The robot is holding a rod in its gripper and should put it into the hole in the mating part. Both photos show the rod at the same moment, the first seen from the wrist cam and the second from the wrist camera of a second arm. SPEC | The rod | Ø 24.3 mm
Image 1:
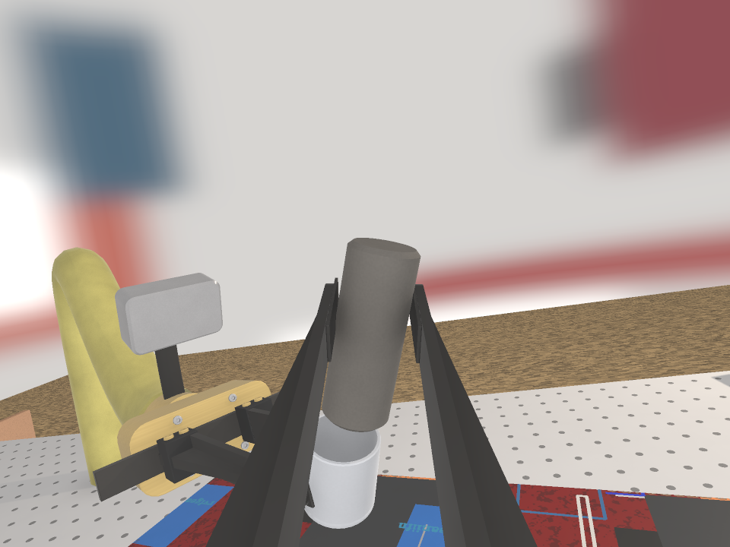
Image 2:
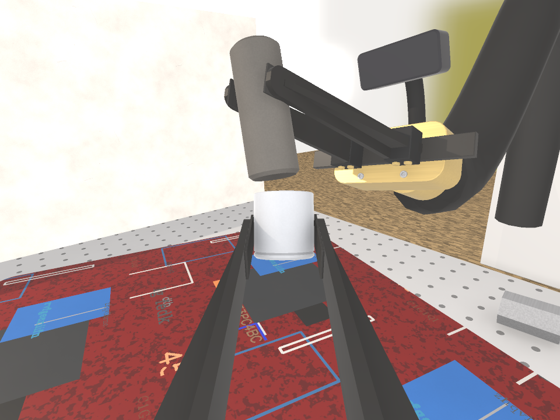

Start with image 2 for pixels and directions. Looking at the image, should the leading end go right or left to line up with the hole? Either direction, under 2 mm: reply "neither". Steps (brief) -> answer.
Leading end at [274, 177], hole at [283, 193]
Gap along the axis ≈ 7.9 mm
Pushed straight in, it lands at [274, 193]
Its miss has a component of 8.9 px left
Scale that way ≈ 2.13 px/mm
Offset = 8.9 / 2.13 = 4.2 mm
So: right
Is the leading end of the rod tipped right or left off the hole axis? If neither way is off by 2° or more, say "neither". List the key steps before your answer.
Leading end at [274, 177]
50 mm back along its center line: [258, 73]
If it were straight, that would be at [273, 73]
The difference has a component of 15.2 px left
At about 2.09 px/mm, that's 15.2 / 2.09 = 7.3 mm
Its back end leans asin(7.3 / 50) = 8° that way, so its leading end points right
So: right
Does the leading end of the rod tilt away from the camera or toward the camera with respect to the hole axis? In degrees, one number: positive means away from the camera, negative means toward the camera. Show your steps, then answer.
Leading end at [274, 177]
50 mm back along its center line: [258, 73]
If it were straight, that would be at [273, 73]
The difference has a component of 1.0 px toward the camera
At about 0.98 px/mm, that's 1.0 / 0.98 = 1.0 mm
Its back end leans asin(1.0 / 50) = 1° that way, so its leading end points away from the camera
So: 1
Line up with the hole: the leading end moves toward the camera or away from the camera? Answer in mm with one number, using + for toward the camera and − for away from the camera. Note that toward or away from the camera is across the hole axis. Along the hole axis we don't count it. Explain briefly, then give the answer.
Image 2: leading end at [274, 177], hole at [283, 193]
Image 1: leading end at [354, 414], hole at [342, 435]
Let g be the gap along the axis, d the offset away from image 2's camera, and s the offset to the right in image 2
s ≈ -4.2 mm
In image 2 it looks 7.8 mm out along the axis: 1.0 g - 0.1 d = 7.8
In image 1 it looks 3.8 mm across the axis (right is positive): 0.69 d - 0.72 s = 3.8
Solving: g = 7.9 mm, d = 1.1 mm
So: 1.1
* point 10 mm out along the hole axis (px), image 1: [344, 412]
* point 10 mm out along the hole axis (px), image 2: [283, 172]
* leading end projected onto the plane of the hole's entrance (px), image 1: [353, 432]
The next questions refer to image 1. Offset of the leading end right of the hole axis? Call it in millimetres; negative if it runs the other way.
3.8
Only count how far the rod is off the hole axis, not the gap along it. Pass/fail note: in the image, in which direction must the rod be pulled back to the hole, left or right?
Left
